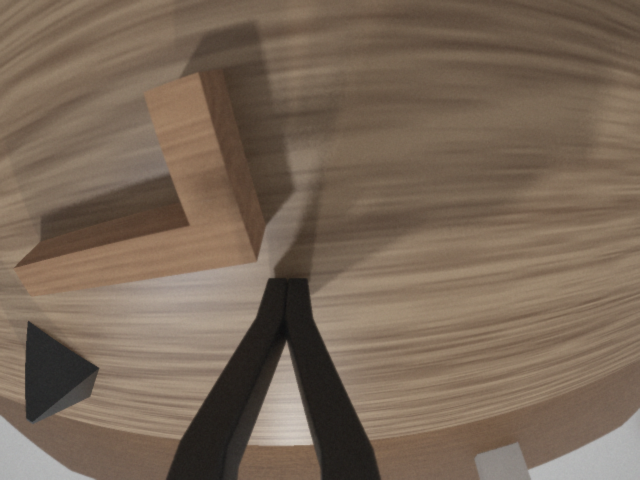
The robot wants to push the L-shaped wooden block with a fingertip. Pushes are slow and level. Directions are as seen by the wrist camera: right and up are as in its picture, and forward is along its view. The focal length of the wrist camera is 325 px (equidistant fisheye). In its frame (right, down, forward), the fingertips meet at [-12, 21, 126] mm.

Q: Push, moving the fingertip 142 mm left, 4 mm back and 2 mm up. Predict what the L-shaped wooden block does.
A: It slides along with almost no turn.

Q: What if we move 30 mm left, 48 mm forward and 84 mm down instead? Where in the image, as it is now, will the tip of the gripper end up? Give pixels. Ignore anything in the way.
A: [250, 412]

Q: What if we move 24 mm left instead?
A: [228, 291]

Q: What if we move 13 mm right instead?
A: [320, 292]
